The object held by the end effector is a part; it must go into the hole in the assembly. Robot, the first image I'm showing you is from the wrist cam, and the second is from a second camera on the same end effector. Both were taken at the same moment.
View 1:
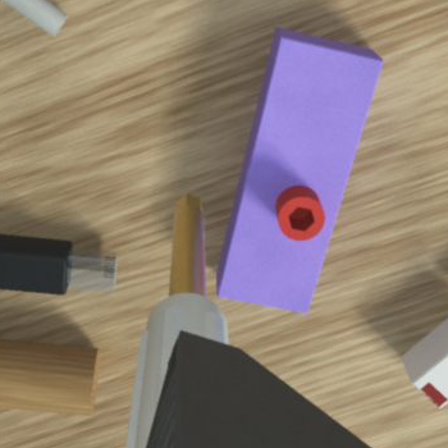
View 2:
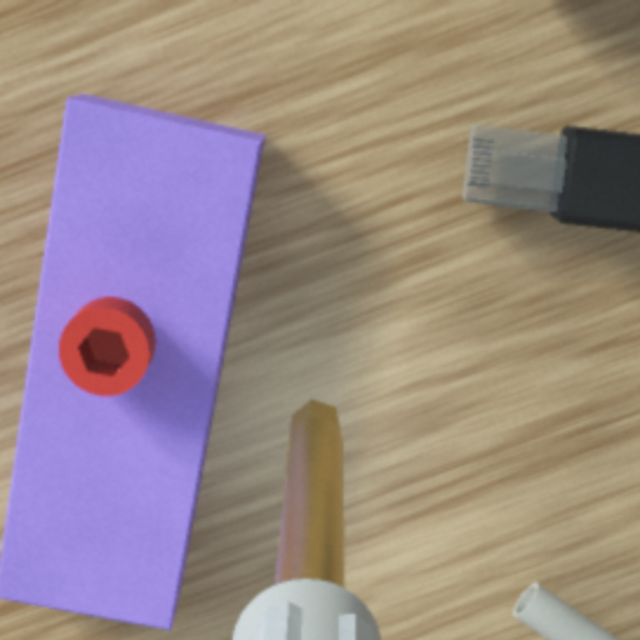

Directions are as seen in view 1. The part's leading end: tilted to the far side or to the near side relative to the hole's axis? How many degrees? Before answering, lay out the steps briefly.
If it were straight, the part would be seen about 20° from end-on
It's seen about 17° from end-on
Its tail end leans 20 - 17 = 3° to the near side, so its leading end points to the far side
Answer: Far side, 3°

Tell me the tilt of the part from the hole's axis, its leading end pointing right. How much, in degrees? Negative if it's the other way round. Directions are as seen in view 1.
-1

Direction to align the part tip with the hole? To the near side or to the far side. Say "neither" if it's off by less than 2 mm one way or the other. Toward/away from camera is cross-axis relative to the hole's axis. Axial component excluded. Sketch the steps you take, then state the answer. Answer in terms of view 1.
View 1: leading end at [189, 206], hole at [301, 219]
View 2: leading end at [316, 422], hole at [103, 352]
Let g be the gap along the axis, d the offset away from view 1's camera, and s the offset to the right in view 1
s ≈ -30.5 mm
In view 1 it looks -11.9 mm out along the axis: 0.38 g + 0.91 d + 0.16 s = -11.9
In view 2 it looks -9.3 mm out along the axis: 0.24 g - 0.69 d + 0.68 s = -9.3
Solving: g = 11.6 mm, d = -12.6 mm
Answer: Far side

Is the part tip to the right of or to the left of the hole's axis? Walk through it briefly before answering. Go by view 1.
Leading end at [189, 206], hole at [301, 219]
Gap along the axis ≈ 11.8 mm
Pushed straight in, it lands at [189, 192]
Its miss has a component of 107.0 px left
Scale that way ≈ 3.51 px/mm
Offset = 107.0 / 3.51 = 30.5 mm
Answer: Left
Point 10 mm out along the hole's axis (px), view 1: [305, 232]
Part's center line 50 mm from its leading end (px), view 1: [187, 276]
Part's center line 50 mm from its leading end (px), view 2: [311, 549]
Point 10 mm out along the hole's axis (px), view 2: [94, 365]
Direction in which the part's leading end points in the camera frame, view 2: [-0.04, -0.38, 0.92]
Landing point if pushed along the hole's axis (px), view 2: [316, 404]
